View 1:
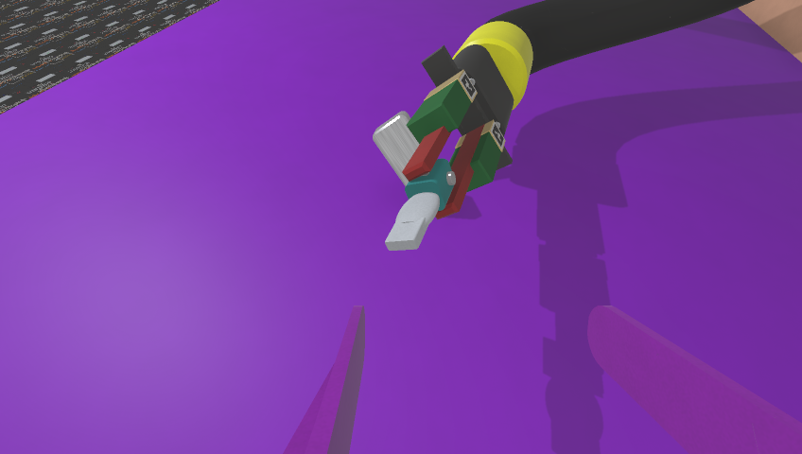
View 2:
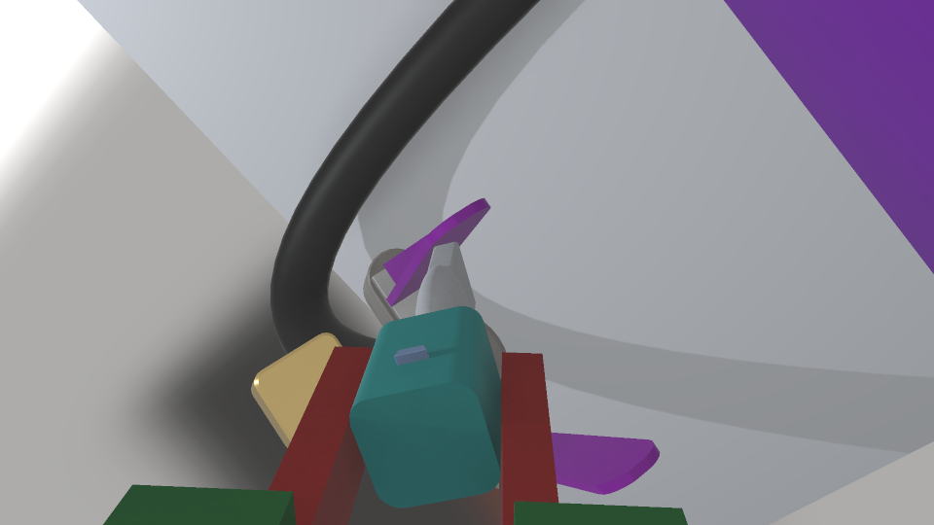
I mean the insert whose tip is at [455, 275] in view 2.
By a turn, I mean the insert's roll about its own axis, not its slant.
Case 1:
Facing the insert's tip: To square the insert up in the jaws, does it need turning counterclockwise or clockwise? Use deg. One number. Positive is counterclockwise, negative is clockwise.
15.9
